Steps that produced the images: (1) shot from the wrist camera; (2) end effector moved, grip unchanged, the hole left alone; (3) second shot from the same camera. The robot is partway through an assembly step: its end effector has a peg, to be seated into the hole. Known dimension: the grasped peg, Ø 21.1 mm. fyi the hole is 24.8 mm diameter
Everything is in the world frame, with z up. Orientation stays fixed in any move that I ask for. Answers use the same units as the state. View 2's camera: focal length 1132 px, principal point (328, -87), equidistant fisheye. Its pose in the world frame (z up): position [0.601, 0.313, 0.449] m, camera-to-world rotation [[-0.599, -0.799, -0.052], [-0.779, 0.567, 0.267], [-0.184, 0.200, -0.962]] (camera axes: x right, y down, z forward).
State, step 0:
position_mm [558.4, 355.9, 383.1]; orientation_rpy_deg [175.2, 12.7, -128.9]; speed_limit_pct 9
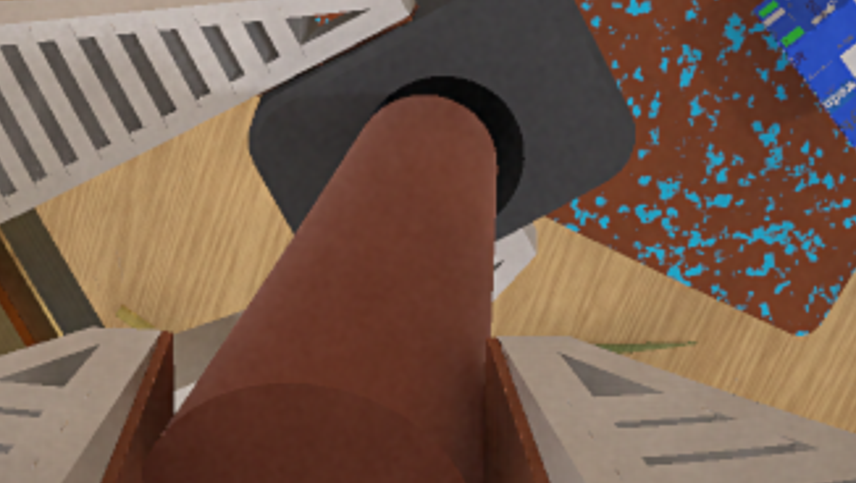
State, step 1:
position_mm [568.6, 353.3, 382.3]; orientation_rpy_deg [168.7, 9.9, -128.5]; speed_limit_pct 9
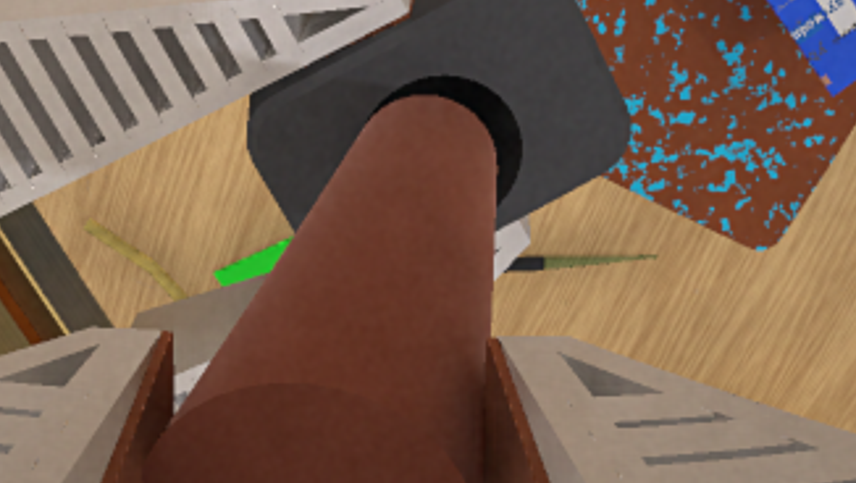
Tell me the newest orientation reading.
[168.7, 9.9, -128.5]
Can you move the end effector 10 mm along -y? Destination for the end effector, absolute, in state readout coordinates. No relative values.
[568.6, 343.3, 382.3]
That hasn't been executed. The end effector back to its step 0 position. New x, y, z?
[558.4, 355.9, 383.1]
